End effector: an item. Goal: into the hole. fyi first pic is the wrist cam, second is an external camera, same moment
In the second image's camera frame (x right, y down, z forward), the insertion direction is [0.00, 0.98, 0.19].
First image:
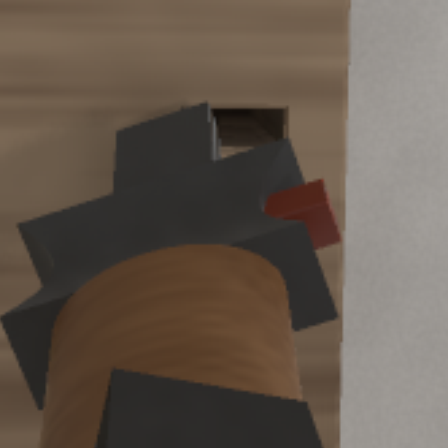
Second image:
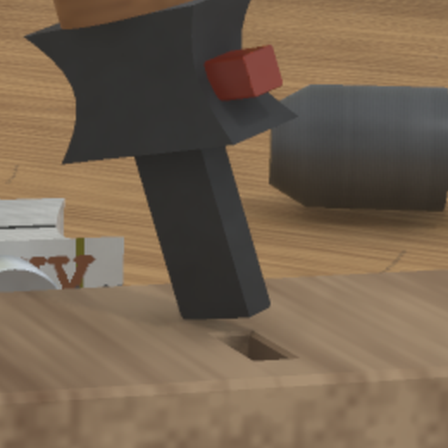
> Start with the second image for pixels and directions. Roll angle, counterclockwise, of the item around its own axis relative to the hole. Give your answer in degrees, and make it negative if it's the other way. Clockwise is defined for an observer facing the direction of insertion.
22

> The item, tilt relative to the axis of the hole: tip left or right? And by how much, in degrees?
Right, 18 deg

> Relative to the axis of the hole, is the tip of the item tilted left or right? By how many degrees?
Right, 18 deg

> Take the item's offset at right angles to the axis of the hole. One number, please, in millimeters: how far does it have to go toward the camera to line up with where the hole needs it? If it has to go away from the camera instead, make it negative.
+7.0 mm

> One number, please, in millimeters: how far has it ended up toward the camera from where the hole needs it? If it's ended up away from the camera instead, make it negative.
-7.0 mm
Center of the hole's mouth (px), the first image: [234, 128]
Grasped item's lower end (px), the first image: [167, 128]
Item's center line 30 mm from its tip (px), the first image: [168, 295]
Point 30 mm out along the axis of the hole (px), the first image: [300, 197]
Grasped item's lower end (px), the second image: [226, 313]
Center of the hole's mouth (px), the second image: [252, 345]
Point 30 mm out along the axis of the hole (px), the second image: [263, 50]
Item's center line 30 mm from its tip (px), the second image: [146, 38]
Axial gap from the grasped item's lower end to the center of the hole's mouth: 1.5 mm
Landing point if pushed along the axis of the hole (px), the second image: [225, 327]
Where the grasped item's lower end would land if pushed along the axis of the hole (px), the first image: [165, 125]

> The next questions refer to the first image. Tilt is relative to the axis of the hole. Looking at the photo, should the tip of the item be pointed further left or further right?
It should be pointed further left.
